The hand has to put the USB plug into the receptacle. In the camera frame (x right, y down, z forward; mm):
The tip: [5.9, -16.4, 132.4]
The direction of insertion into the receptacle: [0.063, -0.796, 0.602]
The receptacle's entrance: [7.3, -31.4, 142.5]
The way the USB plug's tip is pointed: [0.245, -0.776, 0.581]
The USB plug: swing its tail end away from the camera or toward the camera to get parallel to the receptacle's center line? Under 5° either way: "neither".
neither

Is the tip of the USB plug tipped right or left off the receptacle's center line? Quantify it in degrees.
11° right

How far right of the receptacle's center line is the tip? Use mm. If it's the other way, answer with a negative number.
0
